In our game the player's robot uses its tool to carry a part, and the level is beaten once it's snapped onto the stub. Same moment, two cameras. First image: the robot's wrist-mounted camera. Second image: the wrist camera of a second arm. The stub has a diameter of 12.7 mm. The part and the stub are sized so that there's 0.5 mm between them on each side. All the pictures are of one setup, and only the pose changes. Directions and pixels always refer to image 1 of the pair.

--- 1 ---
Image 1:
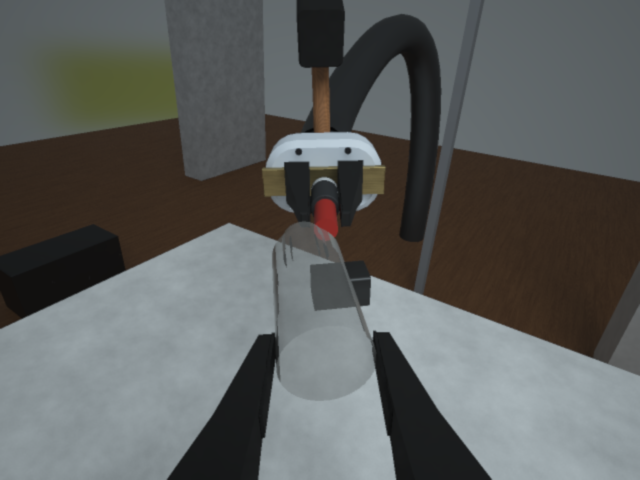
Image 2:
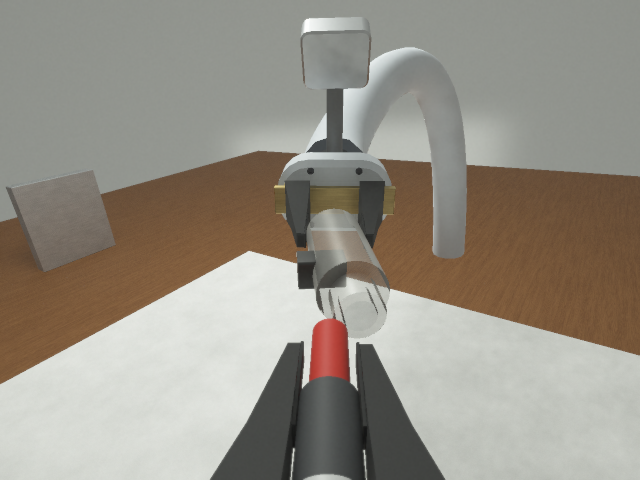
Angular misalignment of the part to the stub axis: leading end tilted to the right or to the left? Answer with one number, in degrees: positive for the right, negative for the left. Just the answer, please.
-7.2
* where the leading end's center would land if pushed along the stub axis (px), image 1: (303, 231)

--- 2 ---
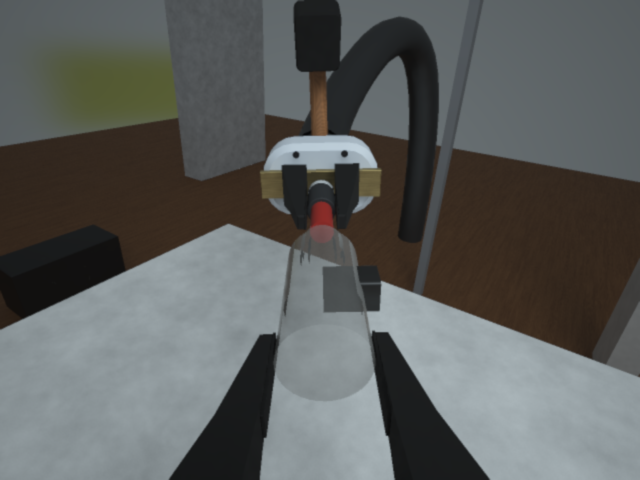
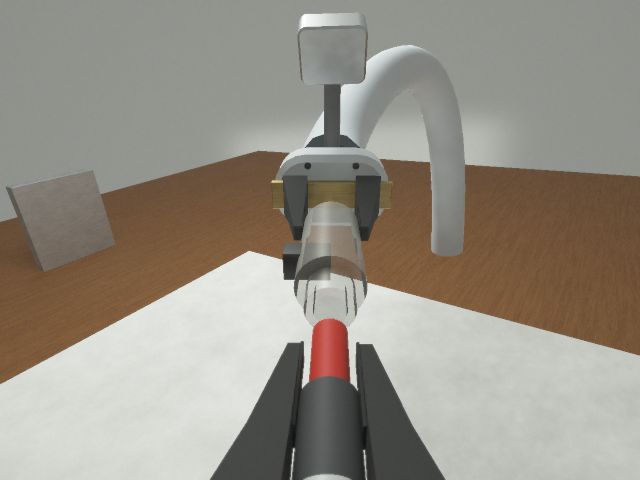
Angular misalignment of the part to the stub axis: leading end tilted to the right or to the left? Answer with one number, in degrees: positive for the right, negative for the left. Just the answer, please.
0.0
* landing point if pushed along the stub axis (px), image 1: (321, 232)

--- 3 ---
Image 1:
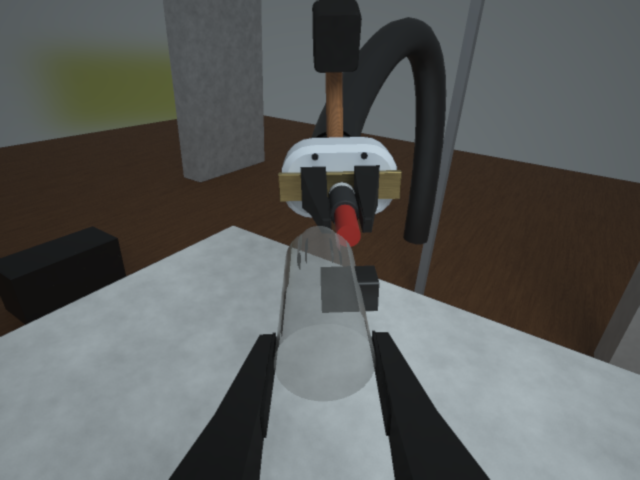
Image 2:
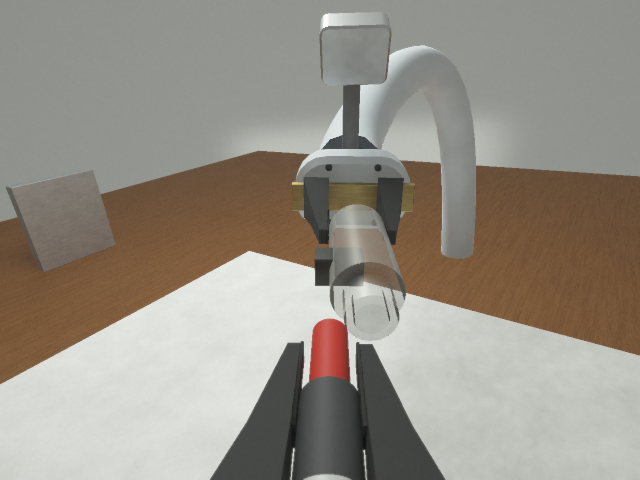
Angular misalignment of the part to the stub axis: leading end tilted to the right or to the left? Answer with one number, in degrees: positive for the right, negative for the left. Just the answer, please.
-0.9
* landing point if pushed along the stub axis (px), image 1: (318, 237)

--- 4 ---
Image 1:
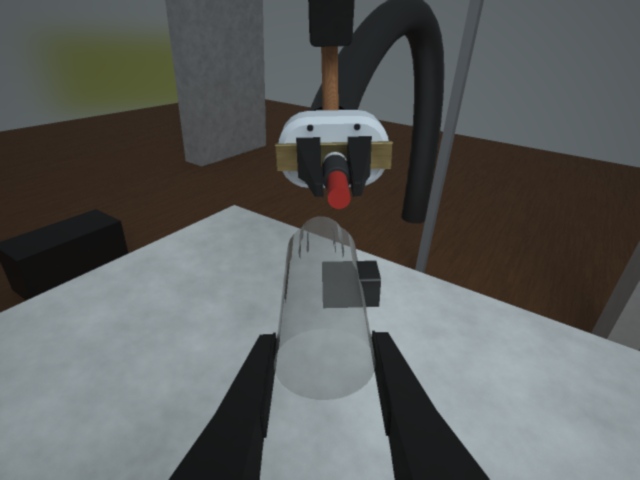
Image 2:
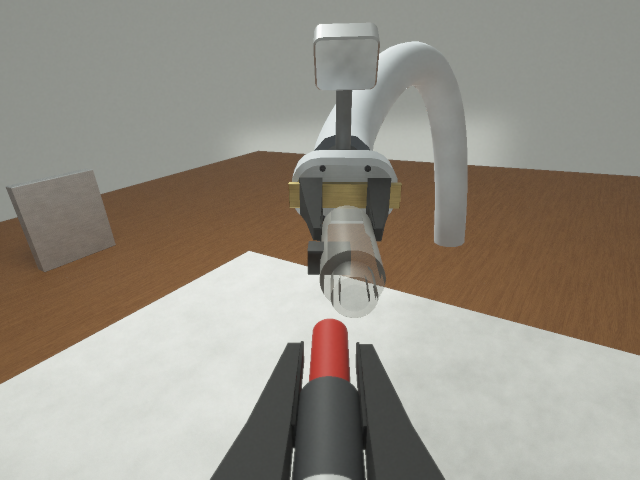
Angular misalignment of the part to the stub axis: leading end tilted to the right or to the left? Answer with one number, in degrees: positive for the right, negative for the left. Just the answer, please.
-0.3
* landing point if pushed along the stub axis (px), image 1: (320, 209)

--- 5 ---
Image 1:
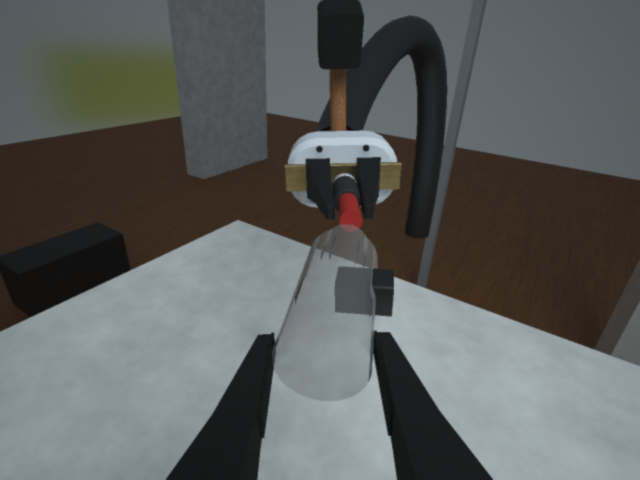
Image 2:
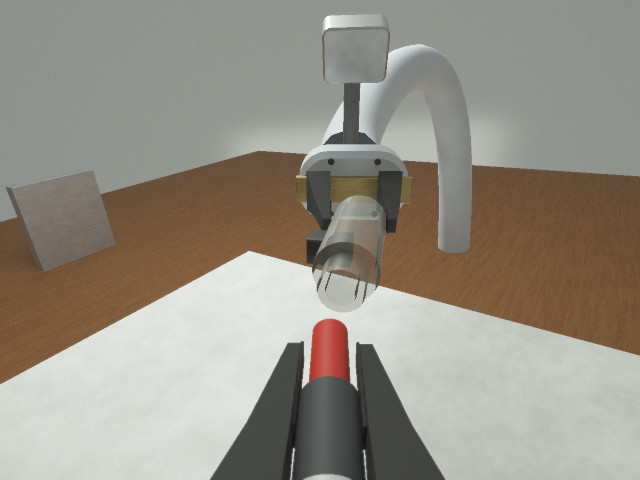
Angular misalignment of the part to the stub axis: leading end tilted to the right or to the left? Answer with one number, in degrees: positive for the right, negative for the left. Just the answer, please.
9.1
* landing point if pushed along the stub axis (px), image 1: (343, 221)
